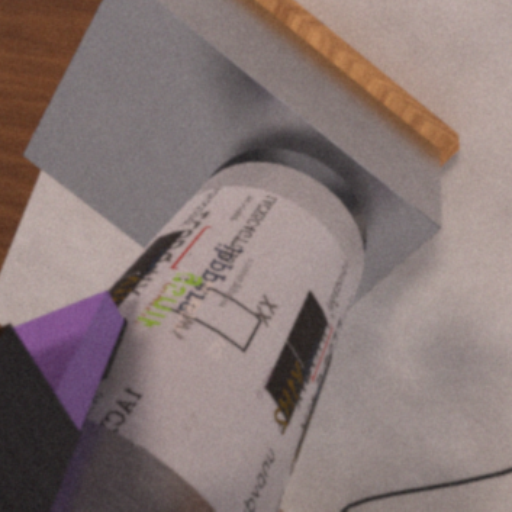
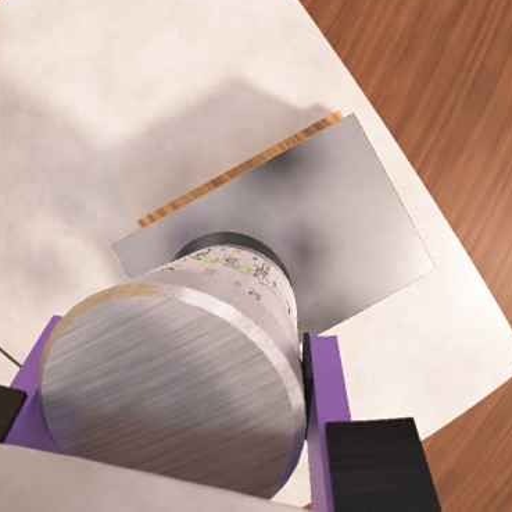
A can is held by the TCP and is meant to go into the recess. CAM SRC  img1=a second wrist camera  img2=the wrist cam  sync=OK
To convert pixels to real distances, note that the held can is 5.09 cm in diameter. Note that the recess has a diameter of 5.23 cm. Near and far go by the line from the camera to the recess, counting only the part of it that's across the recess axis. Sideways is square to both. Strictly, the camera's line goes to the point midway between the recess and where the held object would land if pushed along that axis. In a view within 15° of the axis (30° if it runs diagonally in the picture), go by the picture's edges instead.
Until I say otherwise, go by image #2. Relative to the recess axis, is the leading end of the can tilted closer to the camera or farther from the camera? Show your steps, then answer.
If it were straight, the can would be seen about 20° from end-on
It's seen about 14° from end-on
Its rear end leans 20 - 14 = 6° closer to the camera, so its leading end points farther from the camera
So: Farther

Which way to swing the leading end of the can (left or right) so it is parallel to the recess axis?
Left

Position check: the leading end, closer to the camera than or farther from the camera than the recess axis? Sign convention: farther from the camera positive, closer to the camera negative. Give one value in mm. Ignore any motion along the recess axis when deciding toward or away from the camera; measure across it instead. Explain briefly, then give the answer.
Image #2: leading end at (229, 309), recess at (227, 295)
Image #1: leading end at (276, 239), recess at (279, 228)
Let g be the gap along the axis, d the offset away from image #2's camera, and s the offset to the right in image #2
s ≈ 2.6 mm
In image #2 it looks 5.0 mm out along the axis: 0.31 g + 0.95 d - 0.02 s = 5.0
In image #1 it looks 3.1 mm out along the axis: 0.56 g - 0.39 d - 0.73 s = 3.1
Solving: g = 10.3 mm, d = 2.0 mm
So: 2.0
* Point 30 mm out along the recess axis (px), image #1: (250, 288)
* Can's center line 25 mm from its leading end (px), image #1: (241, 297)
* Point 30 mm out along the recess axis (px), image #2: (218, 320)
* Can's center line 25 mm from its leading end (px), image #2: (219, 325)
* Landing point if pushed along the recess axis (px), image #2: (232, 301)
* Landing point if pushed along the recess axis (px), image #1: (285, 221)

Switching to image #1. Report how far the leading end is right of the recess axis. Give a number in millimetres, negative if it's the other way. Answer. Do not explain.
0.5

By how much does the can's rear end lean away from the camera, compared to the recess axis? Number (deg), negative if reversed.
6

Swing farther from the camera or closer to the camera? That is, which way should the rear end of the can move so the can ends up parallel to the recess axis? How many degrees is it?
6° closer
